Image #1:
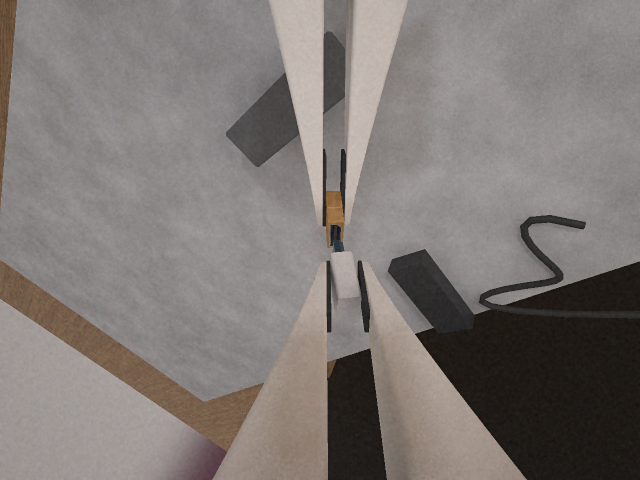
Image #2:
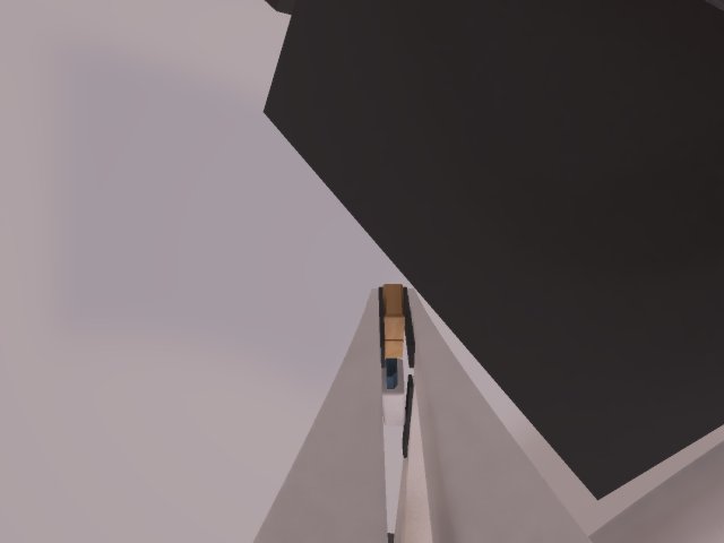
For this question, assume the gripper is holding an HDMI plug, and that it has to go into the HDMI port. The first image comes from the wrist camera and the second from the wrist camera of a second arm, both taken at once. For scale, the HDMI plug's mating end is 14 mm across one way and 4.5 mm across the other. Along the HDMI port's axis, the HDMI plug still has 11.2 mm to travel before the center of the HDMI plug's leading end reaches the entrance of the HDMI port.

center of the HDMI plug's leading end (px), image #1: (337, 249)
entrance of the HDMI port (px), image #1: (335, 235)
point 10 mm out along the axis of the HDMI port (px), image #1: (337, 251)
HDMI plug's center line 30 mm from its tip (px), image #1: (347, 304)
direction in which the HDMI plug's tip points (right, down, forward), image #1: [-0.11, -0.72, 0.69]
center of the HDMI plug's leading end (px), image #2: (391, 362)
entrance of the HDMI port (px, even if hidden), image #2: (391, 340)
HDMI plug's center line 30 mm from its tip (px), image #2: (394, 403)
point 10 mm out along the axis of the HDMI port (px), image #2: (391, 356)
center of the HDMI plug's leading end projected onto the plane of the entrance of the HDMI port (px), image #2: (392, 344)
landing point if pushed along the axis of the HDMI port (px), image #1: (335, 232)

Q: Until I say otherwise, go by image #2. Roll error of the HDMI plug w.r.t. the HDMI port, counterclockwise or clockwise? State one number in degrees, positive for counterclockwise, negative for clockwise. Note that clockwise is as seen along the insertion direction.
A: 1

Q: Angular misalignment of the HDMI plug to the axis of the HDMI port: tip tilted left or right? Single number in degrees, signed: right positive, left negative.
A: -4

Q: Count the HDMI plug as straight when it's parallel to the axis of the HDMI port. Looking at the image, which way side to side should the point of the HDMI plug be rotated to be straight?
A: Right

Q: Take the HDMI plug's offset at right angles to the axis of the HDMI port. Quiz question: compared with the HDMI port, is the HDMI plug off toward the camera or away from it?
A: Toward it

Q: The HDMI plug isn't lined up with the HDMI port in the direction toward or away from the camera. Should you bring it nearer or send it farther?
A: Farther
